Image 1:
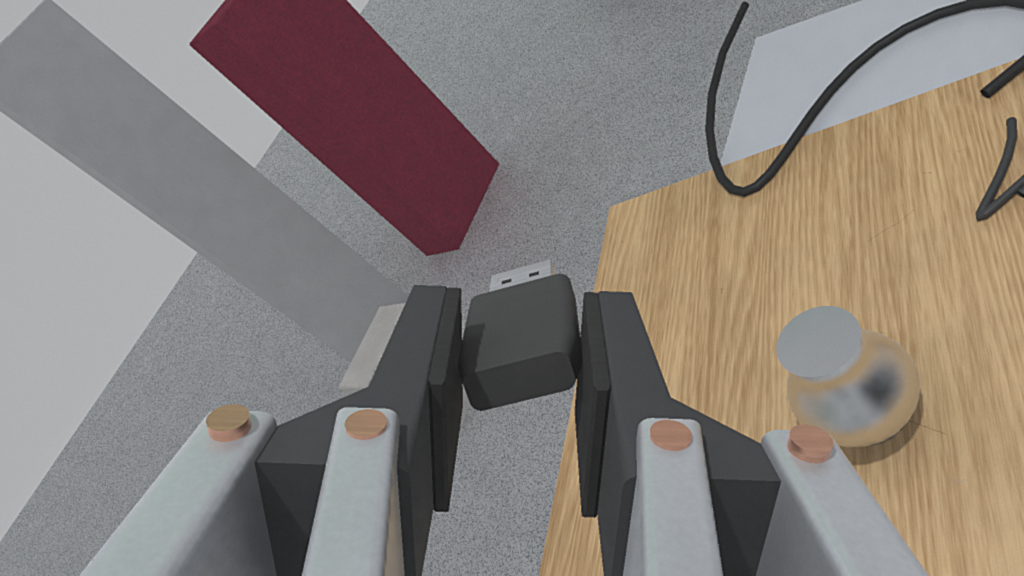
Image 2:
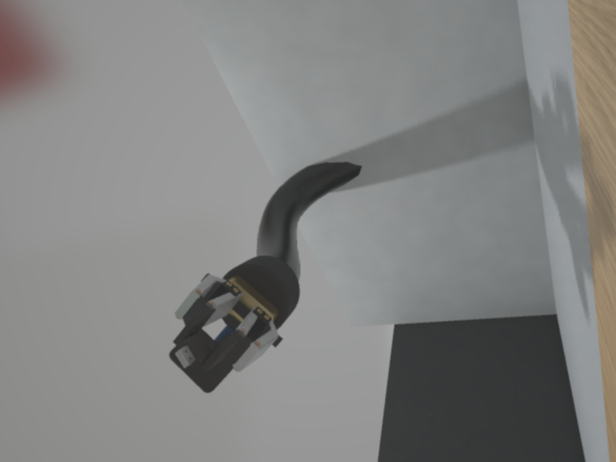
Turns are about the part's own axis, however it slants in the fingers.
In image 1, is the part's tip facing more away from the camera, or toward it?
away
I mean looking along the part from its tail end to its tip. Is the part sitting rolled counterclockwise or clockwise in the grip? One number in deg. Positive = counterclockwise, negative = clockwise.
+18
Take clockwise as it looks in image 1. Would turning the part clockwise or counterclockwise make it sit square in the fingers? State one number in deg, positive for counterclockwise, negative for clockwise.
-18
